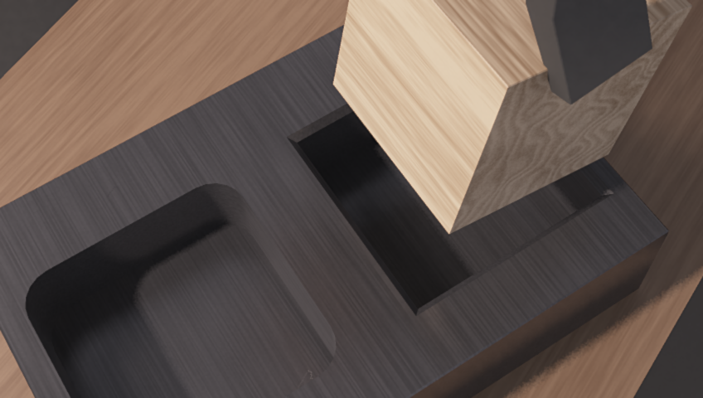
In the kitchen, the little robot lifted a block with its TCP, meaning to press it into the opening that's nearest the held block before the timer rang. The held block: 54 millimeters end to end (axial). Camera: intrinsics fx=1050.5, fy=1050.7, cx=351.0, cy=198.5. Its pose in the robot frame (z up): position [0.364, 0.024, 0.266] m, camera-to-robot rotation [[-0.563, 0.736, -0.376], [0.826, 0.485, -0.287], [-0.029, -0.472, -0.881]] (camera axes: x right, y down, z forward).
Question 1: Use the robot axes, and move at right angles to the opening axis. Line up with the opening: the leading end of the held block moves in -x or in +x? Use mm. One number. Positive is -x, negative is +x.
-6.5

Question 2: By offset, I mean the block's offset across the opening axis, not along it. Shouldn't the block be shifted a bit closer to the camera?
Yes

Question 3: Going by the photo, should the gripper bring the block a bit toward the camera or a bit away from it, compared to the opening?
A bit toward the camera, 4.9 mm.

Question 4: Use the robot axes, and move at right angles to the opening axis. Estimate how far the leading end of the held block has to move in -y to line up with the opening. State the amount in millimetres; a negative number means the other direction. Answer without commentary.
2.2

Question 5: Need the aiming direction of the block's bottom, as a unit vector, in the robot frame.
[0.18, -0.08, -0.98]

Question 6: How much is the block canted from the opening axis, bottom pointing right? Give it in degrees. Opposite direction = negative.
-8.5

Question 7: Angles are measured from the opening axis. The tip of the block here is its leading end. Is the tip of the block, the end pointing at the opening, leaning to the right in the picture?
No

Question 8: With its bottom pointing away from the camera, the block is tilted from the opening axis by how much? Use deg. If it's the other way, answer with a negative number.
-7.6

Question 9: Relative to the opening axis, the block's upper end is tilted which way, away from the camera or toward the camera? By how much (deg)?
Away, 7.6°

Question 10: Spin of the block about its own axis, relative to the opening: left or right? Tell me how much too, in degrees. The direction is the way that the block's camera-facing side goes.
0.0°
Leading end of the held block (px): [470, 119]
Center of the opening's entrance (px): [446, 164]
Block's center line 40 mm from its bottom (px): [510, 10]
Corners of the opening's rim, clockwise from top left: [296, 138], [471, 41], [603, 191], [418, 306]
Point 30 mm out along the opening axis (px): [453, 103]
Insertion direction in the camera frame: [0.03, 0.47, 0.88]
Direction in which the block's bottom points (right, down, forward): [-0.14, 0.56, 0.82]
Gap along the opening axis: 16.0 mm
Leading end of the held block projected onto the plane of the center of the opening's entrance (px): [466, 151]
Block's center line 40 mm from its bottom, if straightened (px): [483, 24]
